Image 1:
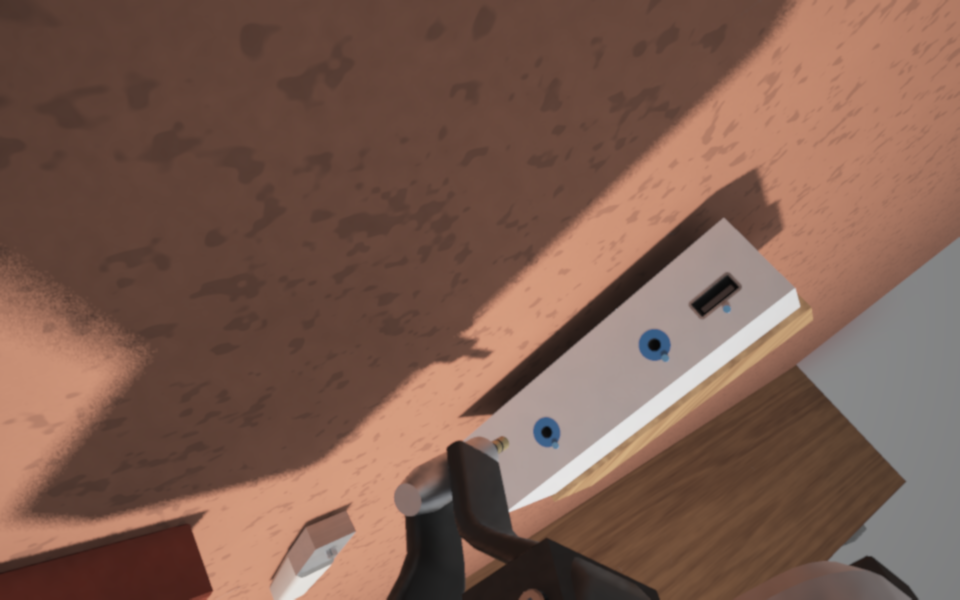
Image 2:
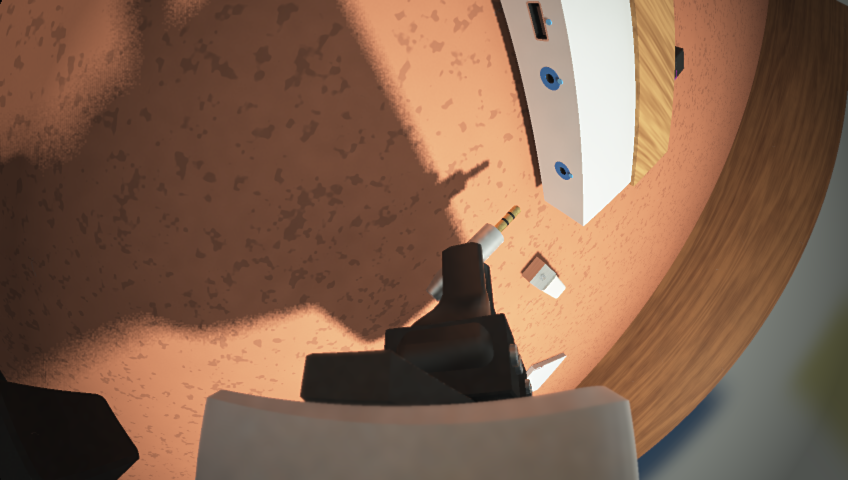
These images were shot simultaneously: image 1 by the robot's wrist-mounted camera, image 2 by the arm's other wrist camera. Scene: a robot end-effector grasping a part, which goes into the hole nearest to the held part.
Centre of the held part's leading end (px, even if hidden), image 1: (503, 442)
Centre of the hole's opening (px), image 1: (546, 432)
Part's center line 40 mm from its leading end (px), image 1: (424, 489)
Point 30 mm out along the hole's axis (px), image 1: (498, 440)
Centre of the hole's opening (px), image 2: (562, 170)
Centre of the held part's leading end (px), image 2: (518, 208)
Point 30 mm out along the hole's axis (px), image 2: (509, 211)
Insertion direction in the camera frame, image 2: [0.80, -0.59, 0.12]
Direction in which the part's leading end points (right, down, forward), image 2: [0.70, -0.68, 0.22]
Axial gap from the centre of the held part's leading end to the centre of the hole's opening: 26.1 mm
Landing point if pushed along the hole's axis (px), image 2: (563, 173)
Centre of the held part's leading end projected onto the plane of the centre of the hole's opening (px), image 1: (544, 435)
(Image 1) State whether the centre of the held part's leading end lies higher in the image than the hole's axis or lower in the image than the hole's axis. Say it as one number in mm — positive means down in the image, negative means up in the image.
0.7
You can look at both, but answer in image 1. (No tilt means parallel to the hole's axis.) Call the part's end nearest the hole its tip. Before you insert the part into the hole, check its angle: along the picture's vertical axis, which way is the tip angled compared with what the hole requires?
Up
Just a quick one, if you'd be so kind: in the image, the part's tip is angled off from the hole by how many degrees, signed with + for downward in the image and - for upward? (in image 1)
-8.9°
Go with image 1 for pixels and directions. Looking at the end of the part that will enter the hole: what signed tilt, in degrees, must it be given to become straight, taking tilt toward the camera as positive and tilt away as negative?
2.9°
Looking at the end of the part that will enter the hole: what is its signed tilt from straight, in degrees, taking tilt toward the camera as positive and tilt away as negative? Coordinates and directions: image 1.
-2.9°
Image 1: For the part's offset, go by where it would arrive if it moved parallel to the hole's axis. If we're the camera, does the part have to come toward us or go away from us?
toward us
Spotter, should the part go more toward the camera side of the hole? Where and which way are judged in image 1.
Yes
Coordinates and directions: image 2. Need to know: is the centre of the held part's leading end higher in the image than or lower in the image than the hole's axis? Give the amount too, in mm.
Lower, 0.9 mm
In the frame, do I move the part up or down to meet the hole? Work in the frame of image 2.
up
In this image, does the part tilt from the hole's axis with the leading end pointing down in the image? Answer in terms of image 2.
No
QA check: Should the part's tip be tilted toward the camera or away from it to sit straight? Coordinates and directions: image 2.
The tip should be tilted 5.0° toward the camera.
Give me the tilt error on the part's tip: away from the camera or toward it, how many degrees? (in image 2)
Away from the camera, 5.0°
